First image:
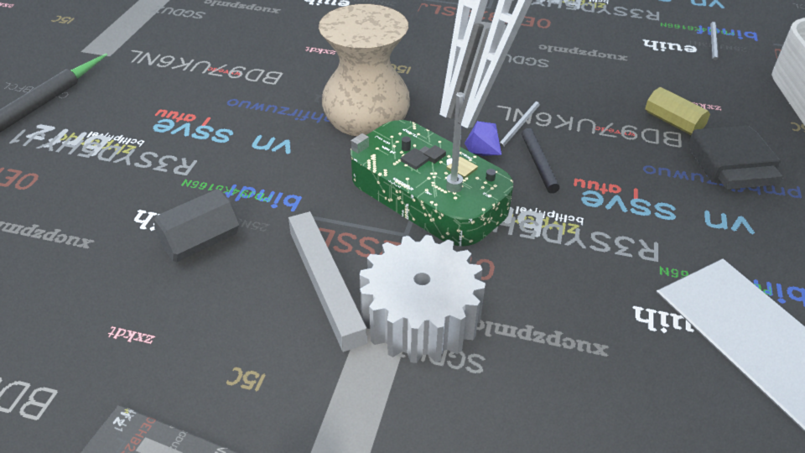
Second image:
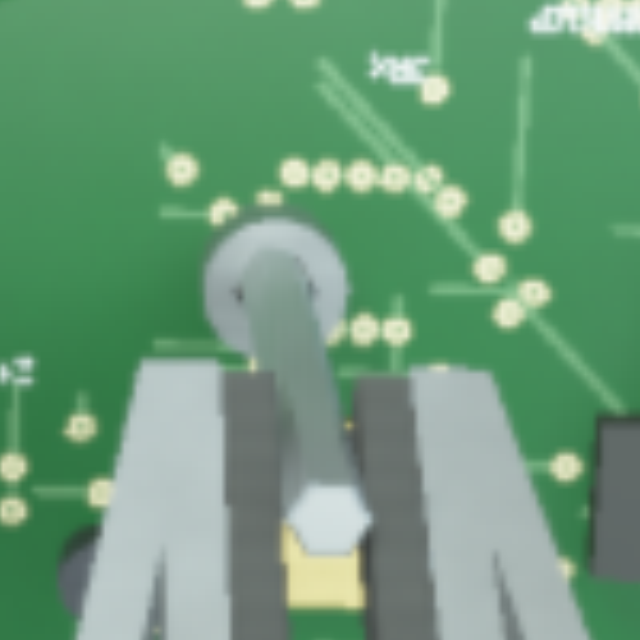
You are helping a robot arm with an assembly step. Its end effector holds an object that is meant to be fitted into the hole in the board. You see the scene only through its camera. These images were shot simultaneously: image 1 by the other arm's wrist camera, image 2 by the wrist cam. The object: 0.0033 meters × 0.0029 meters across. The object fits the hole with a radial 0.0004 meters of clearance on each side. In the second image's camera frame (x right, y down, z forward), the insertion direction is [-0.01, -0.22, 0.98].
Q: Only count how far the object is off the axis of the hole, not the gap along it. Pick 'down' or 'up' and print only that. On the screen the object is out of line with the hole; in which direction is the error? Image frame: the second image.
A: up
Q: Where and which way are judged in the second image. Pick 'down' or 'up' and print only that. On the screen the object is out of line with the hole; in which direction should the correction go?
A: down
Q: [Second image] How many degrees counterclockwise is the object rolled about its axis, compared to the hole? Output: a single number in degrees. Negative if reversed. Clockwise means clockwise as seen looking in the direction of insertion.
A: 1
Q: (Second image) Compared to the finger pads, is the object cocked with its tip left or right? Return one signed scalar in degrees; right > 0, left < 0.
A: 0
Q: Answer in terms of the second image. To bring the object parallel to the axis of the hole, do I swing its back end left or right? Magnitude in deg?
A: 0°
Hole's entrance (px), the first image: [454, 178]
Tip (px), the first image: [453, 179]
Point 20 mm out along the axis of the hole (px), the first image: [457, 142]
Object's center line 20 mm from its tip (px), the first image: [456, 143]
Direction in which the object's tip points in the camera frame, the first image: [-0.01, 0.72, 0.69]
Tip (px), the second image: [272, 275]
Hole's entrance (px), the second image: [275, 291]
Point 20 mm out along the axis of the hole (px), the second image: [297, 389]
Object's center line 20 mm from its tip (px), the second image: [294, 371]
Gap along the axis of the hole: 0.1 mm
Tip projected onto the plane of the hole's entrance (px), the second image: [272, 274]
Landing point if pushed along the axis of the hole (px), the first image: [453, 179]
